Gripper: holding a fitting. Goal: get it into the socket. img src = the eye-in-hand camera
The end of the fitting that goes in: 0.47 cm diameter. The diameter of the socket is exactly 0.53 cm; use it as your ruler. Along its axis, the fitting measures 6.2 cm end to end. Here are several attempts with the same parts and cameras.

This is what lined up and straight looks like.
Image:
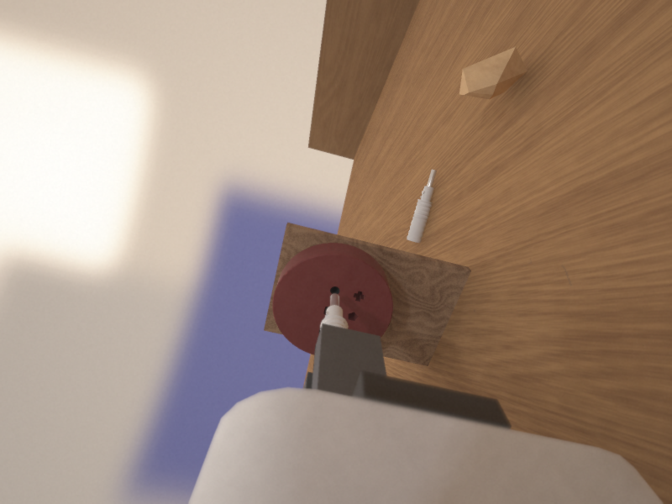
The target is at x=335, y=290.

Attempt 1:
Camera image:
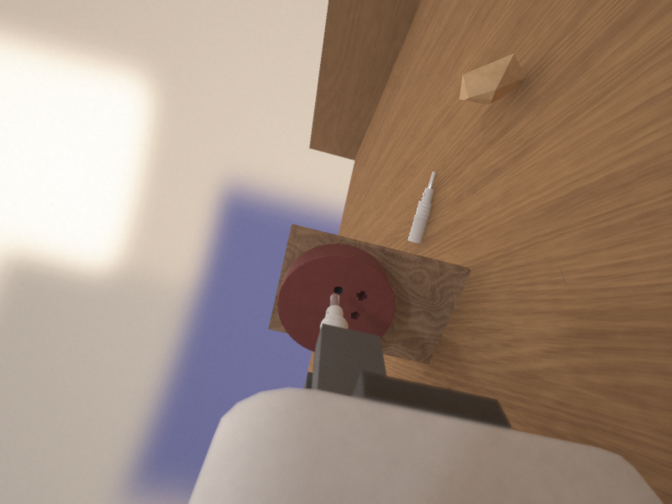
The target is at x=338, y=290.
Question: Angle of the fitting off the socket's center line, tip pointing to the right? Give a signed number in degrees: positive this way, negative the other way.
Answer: 0
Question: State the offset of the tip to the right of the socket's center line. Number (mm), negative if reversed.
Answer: -1.7
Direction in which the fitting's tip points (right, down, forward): [0.01, -0.39, 0.92]

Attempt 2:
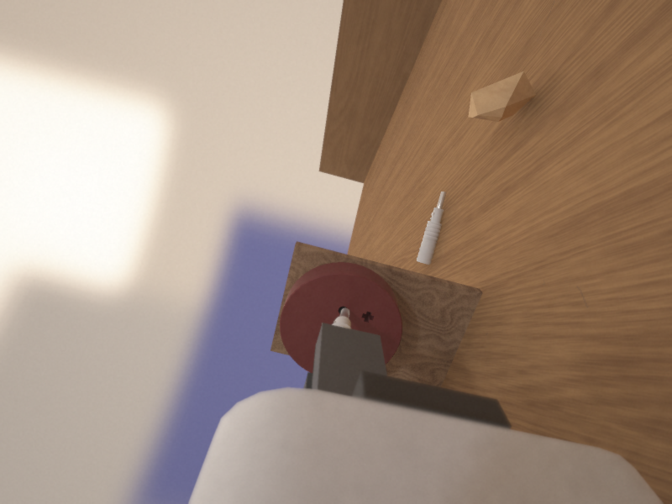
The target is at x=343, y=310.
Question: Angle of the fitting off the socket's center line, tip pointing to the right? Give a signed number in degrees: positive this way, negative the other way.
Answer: 5
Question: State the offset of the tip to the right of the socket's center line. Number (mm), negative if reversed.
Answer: 1.2
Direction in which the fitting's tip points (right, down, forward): [0.12, -0.23, 0.96]

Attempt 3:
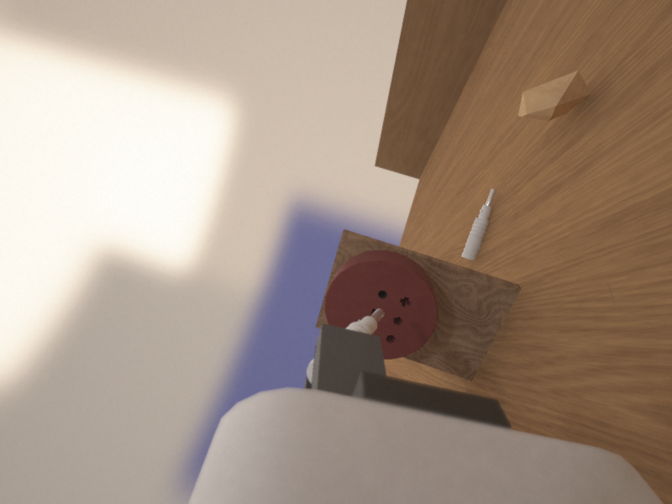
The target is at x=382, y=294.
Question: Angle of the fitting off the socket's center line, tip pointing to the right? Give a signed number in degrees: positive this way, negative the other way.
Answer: 17
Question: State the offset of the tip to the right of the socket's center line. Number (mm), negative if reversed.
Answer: 0.3
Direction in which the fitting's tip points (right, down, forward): [0.46, -0.23, 0.86]

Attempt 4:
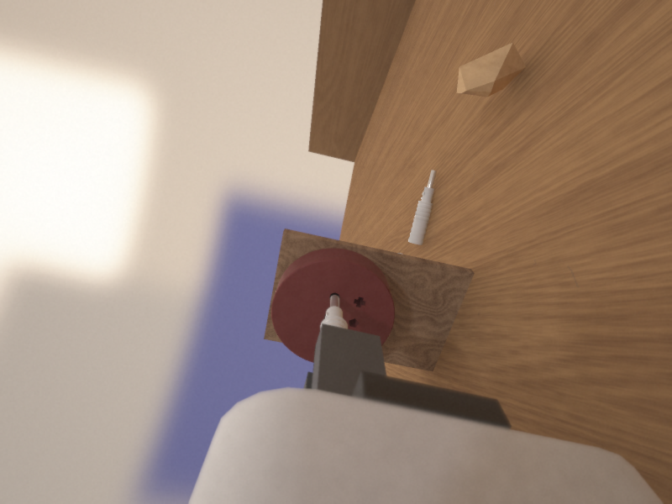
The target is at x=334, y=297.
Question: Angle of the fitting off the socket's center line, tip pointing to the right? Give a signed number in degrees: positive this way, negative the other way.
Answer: 0
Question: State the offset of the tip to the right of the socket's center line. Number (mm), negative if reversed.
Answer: 0.1
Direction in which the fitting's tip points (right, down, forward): [0.01, -0.37, 0.93]

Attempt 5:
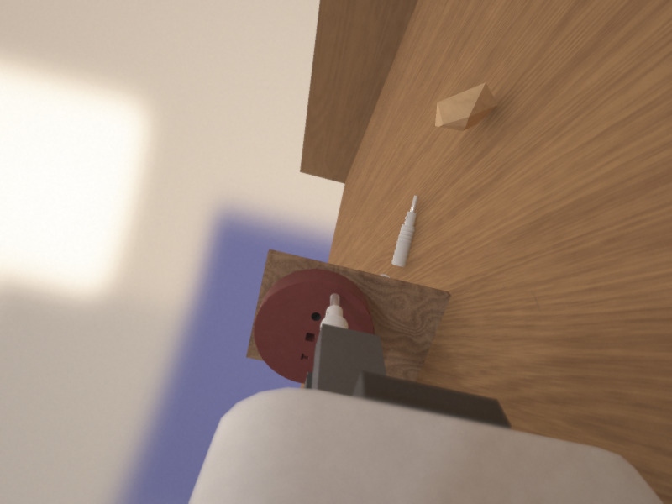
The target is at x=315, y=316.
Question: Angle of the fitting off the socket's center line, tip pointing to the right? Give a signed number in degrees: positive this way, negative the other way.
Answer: 1
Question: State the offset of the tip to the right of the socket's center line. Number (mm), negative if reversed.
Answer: 9.7
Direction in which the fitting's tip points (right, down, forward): [0.01, -0.39, 0.92]

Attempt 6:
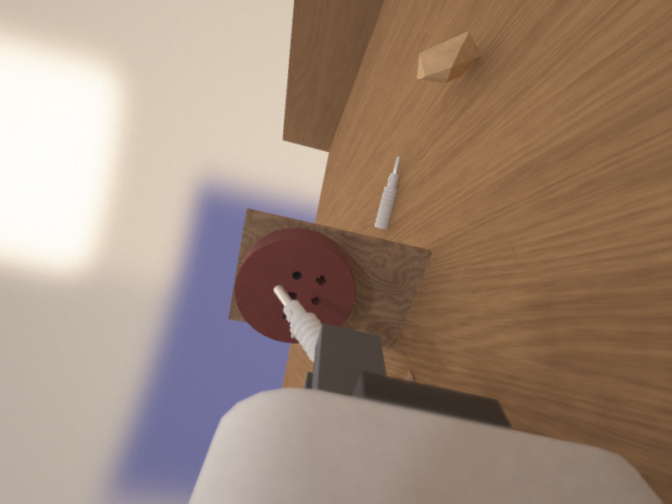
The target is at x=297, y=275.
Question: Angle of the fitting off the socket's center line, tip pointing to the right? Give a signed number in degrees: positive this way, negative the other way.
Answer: -31
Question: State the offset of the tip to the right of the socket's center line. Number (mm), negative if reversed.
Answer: -8.6
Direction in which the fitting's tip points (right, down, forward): [-0.54, -0.51, 0.67]

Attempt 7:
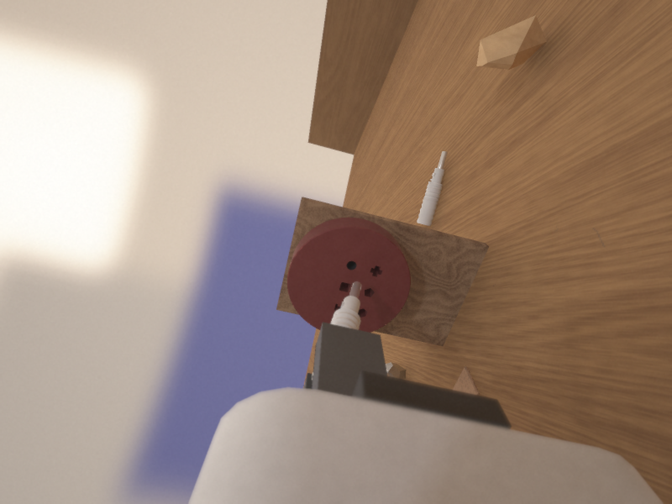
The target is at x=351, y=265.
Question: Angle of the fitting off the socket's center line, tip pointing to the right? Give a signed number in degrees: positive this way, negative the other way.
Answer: 14
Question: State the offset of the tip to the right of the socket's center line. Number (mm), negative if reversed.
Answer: 1.9
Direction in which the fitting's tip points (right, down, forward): [0.23, -0.50, 0.84]
